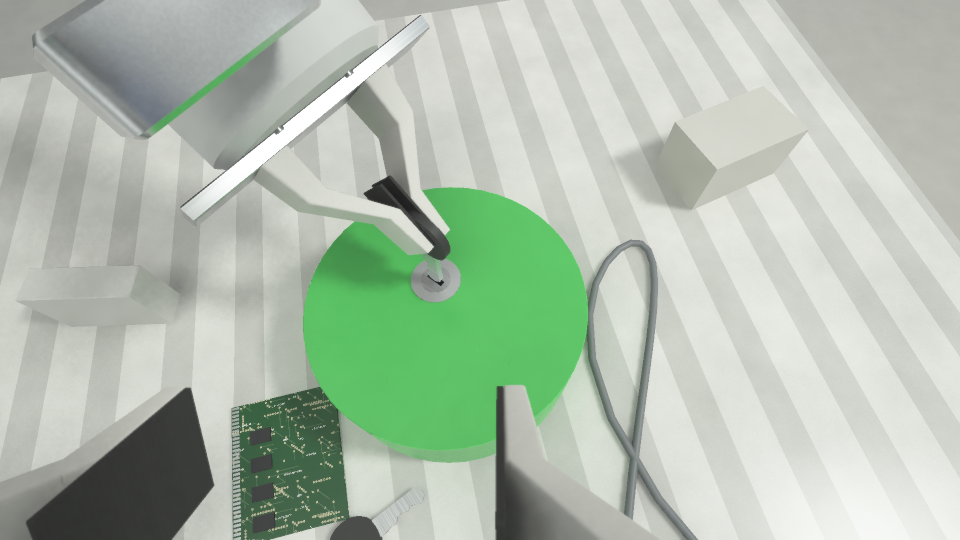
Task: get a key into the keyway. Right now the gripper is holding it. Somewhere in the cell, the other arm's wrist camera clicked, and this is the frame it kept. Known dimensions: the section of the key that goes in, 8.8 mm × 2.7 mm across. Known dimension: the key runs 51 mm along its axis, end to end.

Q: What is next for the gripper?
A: It's lined up and straight, so slide it straight in.
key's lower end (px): x=435, y=277
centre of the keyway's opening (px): x=435, y=279
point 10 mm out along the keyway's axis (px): x=433, y=269
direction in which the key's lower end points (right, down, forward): [0.01, 0.44, 0.90]
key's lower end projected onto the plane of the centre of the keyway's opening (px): x=435, y=279
